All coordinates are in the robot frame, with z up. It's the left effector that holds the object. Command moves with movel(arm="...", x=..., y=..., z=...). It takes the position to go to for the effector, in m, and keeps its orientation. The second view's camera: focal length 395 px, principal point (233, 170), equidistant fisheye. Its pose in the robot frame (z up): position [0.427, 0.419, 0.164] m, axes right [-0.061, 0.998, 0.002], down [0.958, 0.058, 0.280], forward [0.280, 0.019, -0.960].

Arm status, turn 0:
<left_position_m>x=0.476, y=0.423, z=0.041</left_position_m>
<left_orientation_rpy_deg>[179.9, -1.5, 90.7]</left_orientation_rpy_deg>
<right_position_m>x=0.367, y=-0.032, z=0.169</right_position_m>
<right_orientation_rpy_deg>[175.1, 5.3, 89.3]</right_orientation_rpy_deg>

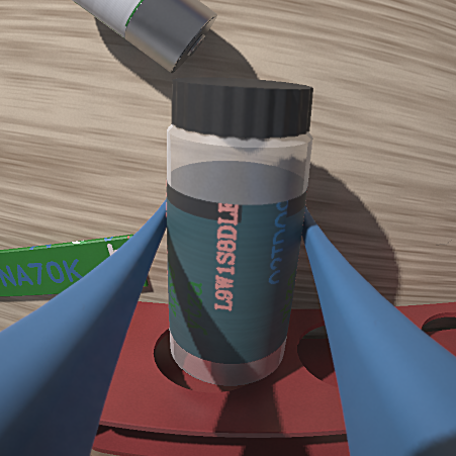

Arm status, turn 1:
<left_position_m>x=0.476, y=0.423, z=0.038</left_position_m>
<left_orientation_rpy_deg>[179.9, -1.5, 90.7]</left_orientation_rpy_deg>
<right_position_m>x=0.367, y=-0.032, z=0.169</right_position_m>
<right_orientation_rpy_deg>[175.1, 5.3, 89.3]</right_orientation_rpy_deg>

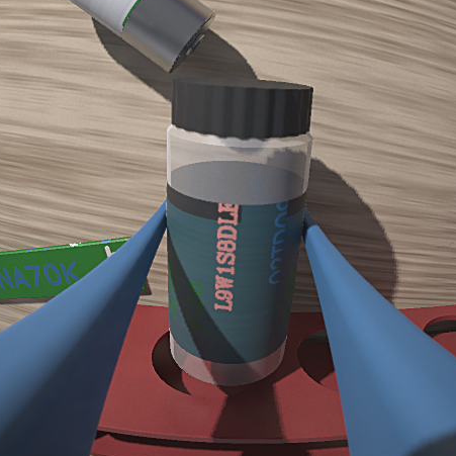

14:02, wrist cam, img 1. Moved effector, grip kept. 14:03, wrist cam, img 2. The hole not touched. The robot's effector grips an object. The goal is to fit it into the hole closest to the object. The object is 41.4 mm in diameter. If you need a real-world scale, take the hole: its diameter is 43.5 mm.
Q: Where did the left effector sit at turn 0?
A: x=0.476, y=0.423, z=0.041
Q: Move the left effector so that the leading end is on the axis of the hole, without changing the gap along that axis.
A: movel(arm="left", x=0.476, y=0.417, z=0.037)
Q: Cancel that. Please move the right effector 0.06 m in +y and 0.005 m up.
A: movel(arm="right", x=0.367, y=0.028, z=0.174)
